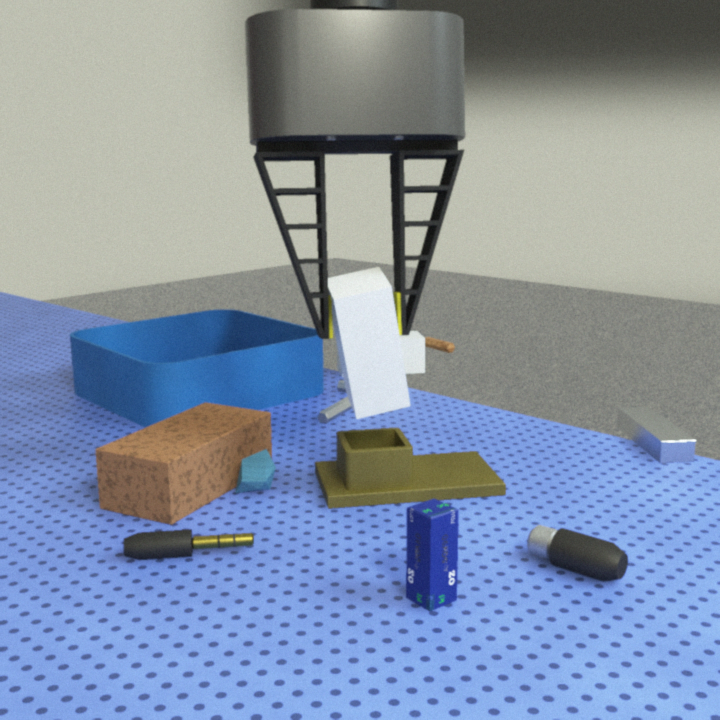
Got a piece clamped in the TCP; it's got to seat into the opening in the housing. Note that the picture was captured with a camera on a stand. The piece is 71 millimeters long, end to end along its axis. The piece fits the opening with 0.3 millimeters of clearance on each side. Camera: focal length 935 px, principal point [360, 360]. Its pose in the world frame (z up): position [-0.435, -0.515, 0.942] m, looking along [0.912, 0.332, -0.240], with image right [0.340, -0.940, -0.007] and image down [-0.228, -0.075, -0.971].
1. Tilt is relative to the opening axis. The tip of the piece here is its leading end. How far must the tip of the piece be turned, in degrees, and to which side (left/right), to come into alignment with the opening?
9 degrees, left
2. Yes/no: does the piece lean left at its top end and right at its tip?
yes
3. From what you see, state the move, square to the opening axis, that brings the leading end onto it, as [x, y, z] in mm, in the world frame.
[7.5, 5.1, 0.0]
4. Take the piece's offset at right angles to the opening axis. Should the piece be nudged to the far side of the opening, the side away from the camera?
Yes
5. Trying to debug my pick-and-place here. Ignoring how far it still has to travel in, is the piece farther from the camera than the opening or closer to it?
Closer
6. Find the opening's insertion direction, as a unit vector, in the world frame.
[0.00, 0.00, -1.00]
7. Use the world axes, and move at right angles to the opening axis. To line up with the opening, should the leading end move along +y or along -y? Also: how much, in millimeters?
5.1 mm +y
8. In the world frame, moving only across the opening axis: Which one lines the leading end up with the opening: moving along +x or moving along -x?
+x
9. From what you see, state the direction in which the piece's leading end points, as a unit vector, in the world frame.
[0.26, -0.07, -0.96]
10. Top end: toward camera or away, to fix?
away
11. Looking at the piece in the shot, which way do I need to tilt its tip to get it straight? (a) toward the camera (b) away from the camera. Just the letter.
a
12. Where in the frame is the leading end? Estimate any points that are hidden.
[377, 399]
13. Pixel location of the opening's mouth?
[373, 439]
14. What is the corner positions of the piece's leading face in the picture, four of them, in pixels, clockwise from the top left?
[346, 393], [397, 381], [410, 406], [356, 419]
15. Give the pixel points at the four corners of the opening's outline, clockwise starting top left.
[342, 432], [394, 429], [406, 446], [351, 449]
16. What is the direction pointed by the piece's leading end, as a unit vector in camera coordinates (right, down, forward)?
[0.16, 0.88, 0.45]
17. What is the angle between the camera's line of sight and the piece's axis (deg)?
61
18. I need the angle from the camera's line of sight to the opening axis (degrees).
71
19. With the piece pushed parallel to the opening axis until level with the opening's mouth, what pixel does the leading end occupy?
[377, 444]
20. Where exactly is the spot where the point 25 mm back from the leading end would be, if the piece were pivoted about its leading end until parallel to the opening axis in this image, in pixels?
[377, 356]
